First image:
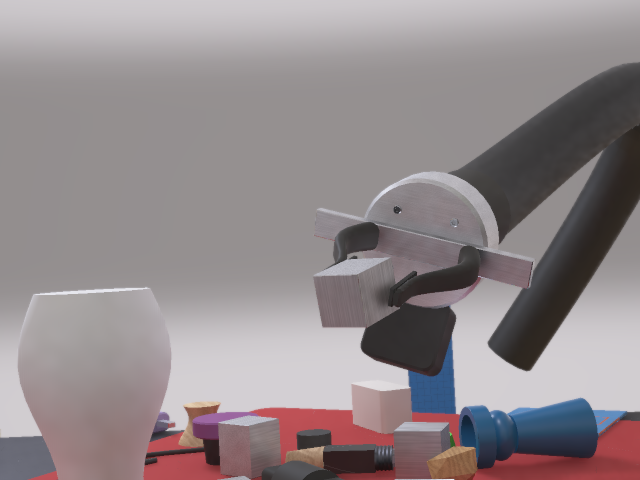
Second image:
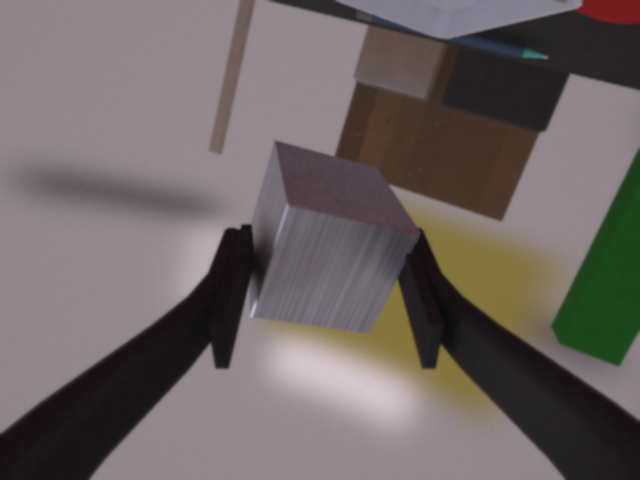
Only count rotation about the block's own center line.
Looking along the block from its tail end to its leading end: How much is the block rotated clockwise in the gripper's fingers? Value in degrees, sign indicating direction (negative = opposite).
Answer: 19
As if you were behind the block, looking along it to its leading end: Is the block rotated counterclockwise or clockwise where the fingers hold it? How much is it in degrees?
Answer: 19° clockwise
